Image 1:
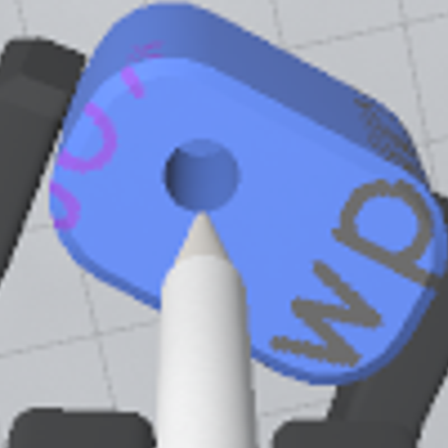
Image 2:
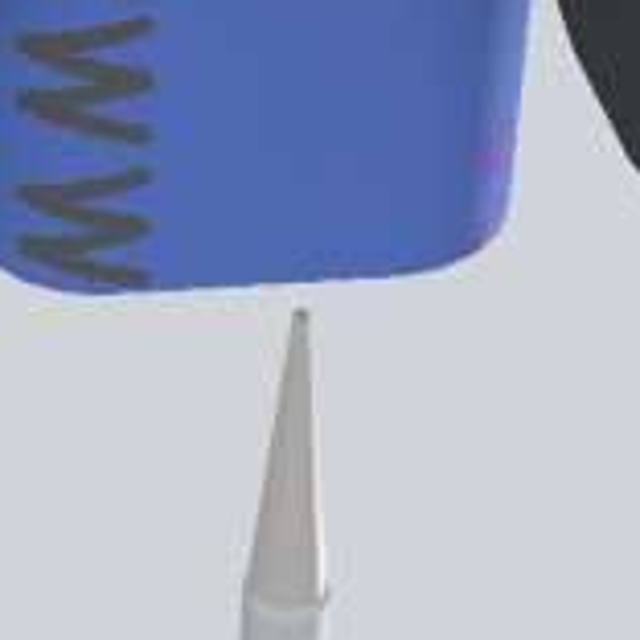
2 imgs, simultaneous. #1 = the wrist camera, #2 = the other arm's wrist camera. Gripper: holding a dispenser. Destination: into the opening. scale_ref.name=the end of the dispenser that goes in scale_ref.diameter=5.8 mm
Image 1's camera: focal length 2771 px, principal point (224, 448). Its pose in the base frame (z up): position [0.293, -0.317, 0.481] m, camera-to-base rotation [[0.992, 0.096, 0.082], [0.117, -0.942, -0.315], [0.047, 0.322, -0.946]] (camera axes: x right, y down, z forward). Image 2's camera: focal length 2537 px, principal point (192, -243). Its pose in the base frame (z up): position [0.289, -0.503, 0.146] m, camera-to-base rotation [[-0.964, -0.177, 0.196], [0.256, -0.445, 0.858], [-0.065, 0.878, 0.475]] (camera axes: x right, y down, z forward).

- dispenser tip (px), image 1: (202, 219)
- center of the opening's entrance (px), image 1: (201, 176)
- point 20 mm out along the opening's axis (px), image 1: (202, 227)
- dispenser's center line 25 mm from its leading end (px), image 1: (203, 293)
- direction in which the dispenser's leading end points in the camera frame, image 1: [-0.01, -0.30, 0.95]
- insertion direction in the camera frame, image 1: [-0.01, -0.30, 0.95]
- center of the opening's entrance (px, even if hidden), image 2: (316, 166)
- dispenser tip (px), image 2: (301, 314)
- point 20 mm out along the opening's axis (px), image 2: (302, 396)
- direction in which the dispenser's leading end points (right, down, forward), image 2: [0.02, -0.87, -0.49]
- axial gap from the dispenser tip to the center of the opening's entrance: 11.6 mm
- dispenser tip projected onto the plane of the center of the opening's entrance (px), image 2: (309, 176)
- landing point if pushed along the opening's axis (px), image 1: (201, 190)
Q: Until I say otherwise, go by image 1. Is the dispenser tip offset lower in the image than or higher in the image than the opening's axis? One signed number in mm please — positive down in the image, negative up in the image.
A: 1.2
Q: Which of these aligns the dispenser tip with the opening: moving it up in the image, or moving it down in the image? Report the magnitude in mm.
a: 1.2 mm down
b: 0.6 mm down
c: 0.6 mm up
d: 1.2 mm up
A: d
